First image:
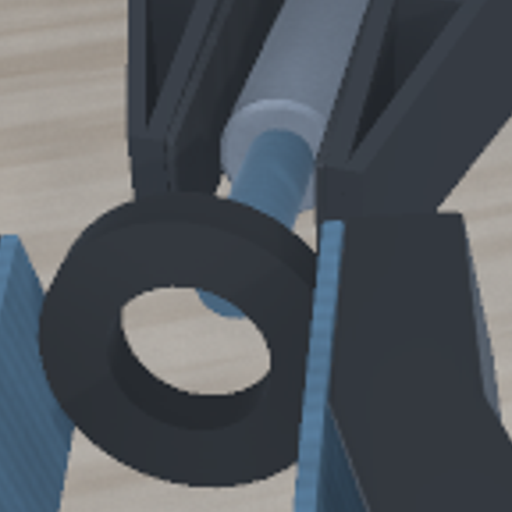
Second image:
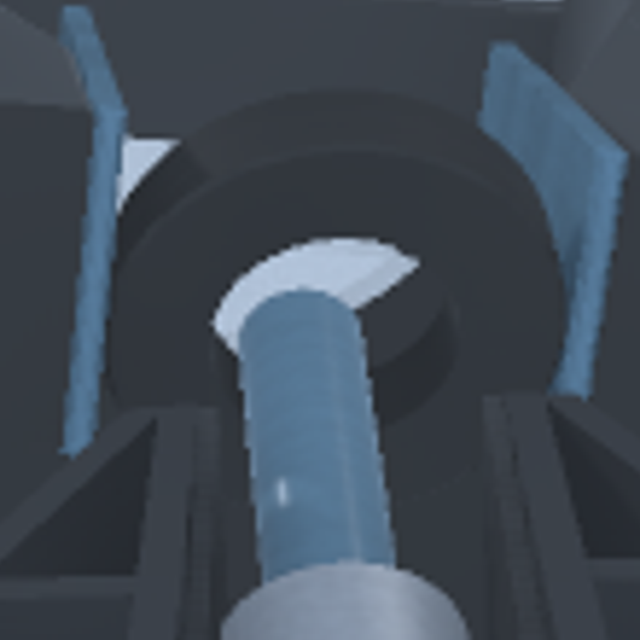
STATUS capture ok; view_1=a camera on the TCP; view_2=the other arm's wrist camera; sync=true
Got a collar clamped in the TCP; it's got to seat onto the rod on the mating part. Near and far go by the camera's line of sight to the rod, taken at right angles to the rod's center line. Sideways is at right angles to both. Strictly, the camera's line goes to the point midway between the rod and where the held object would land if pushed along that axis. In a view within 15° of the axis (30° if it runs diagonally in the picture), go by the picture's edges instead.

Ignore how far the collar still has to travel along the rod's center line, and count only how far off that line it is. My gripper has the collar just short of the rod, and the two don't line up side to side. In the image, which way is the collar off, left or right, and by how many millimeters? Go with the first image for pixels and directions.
Left, 1.1 mm

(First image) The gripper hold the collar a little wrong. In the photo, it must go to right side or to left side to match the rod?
Right side

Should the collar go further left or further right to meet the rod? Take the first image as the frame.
right

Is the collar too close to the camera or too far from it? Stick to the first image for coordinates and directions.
Too far

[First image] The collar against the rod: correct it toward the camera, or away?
toward the camera

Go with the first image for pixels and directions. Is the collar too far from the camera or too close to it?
Too far from the camera, by 2.9 mm.
